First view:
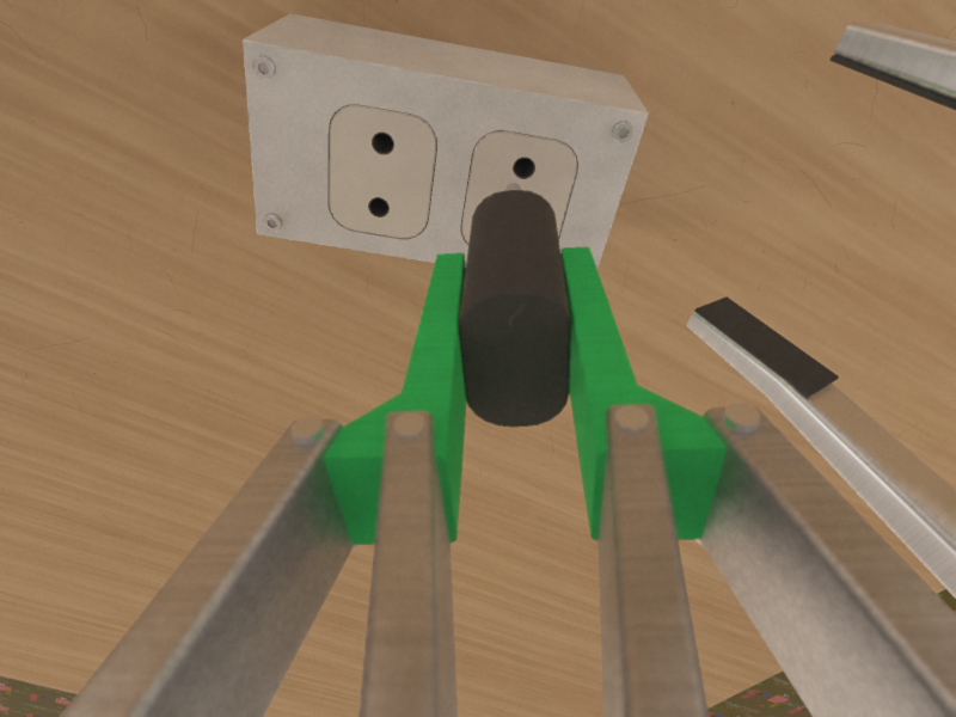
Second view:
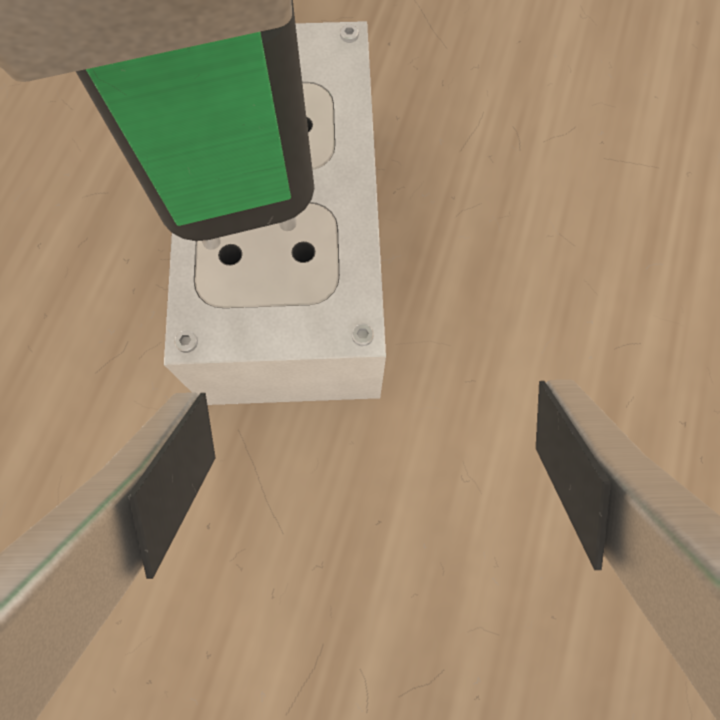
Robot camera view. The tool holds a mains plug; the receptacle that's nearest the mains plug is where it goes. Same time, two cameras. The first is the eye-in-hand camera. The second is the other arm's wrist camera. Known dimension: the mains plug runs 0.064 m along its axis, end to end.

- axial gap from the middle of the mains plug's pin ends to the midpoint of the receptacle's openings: 9.6 mm
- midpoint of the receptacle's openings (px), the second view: (266, 253)
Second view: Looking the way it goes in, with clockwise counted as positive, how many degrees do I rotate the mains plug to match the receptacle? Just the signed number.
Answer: +13
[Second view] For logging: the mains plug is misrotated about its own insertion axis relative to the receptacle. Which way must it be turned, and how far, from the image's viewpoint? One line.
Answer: clockwise 13 degrees
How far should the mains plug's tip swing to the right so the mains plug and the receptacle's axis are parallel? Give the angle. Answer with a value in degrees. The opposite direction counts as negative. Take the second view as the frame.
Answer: 0
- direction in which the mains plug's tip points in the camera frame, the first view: [0.05, -0.61, 0.79]
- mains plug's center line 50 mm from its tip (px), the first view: (515, 324)
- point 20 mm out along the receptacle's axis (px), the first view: (518, 230)
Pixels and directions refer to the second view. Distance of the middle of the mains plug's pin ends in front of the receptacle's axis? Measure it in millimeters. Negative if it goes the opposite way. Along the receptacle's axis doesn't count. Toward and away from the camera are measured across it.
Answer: -1.2
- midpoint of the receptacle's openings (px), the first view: (517, 199)
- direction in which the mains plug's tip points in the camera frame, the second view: [0.00, 0.31, 0.95]
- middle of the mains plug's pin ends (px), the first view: (514, 222)
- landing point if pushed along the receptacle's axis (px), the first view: (514, 208)
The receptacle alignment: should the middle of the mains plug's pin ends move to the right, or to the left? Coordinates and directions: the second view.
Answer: right
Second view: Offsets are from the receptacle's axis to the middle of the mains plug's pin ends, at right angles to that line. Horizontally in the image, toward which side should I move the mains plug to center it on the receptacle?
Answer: The right.
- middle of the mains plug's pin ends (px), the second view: (250, 233)
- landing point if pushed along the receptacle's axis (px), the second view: (256, 252)
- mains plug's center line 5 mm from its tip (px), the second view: (246, 222)
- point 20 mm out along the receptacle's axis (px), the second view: (254, 212)
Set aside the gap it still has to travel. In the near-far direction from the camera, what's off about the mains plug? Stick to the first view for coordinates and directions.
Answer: It's too far from the camera.
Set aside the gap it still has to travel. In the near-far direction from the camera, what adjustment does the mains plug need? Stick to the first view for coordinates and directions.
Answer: Move it nearer the camera.
